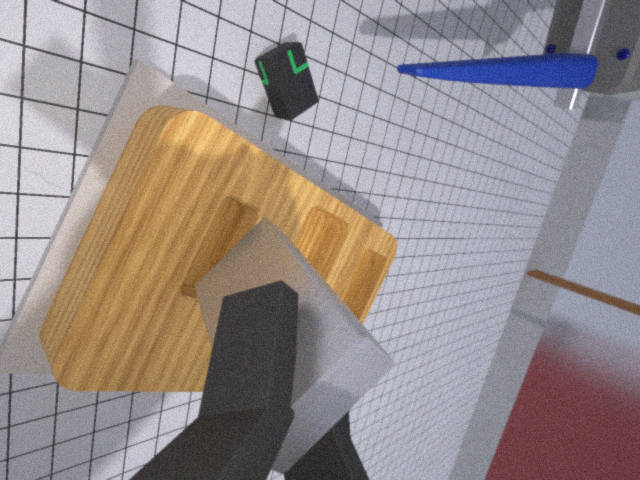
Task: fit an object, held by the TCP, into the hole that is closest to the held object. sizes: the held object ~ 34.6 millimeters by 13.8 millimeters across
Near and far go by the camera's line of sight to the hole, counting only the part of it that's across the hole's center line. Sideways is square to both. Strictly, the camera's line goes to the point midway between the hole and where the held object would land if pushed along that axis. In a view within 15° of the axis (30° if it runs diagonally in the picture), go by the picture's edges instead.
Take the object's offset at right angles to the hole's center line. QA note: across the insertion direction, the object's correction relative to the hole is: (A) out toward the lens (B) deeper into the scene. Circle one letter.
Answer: A
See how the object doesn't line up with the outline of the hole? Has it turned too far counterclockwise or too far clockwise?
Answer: clockwise
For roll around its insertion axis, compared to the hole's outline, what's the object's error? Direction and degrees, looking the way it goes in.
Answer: Clockwise 15.0°
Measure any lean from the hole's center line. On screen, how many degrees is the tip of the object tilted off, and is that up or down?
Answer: 14.2°, up
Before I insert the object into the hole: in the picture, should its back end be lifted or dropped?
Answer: Lifted
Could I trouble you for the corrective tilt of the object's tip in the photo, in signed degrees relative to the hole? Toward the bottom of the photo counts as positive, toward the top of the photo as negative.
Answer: +14.2°
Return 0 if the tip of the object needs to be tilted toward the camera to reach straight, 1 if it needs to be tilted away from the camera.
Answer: 0
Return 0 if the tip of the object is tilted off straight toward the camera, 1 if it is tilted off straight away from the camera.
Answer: 1
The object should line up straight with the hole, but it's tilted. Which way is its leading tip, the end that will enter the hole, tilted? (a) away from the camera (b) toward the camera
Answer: a
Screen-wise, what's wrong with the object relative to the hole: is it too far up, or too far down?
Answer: It's too far up on the screen.
